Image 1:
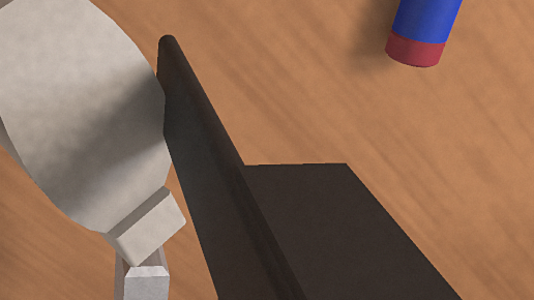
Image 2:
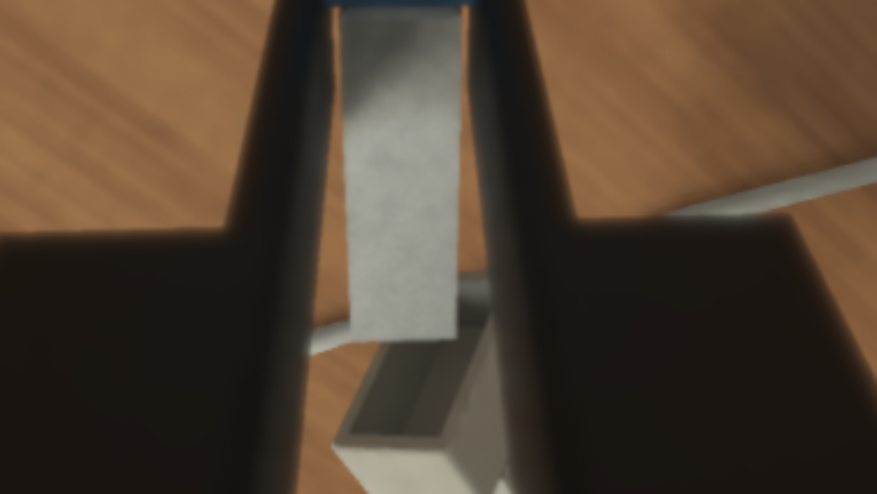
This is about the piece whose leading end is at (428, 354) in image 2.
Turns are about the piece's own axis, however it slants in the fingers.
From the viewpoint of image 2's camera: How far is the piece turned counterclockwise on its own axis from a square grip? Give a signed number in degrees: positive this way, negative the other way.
-25.9
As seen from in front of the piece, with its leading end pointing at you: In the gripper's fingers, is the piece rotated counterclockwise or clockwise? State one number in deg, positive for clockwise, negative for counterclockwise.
25.9
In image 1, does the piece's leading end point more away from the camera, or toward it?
Away
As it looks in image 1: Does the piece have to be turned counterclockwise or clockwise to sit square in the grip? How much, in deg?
25.9° clockwise
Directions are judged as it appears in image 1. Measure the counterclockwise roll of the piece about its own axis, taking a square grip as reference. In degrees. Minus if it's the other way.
25.9
